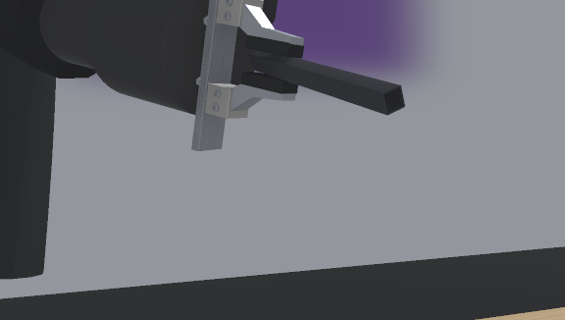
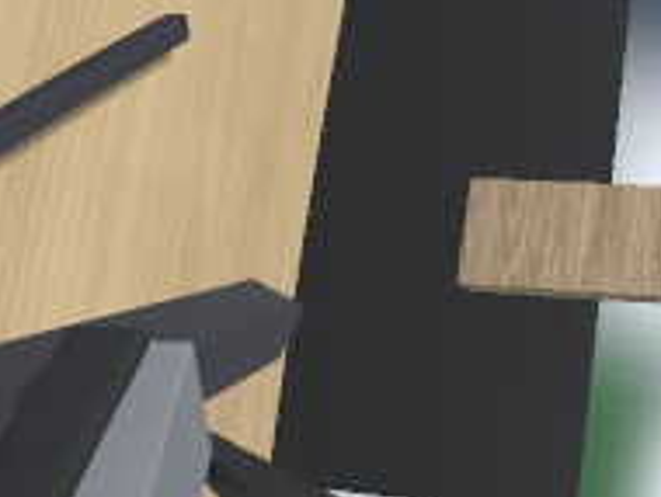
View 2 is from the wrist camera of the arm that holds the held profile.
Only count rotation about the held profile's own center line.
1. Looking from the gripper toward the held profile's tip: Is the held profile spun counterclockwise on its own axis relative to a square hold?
no
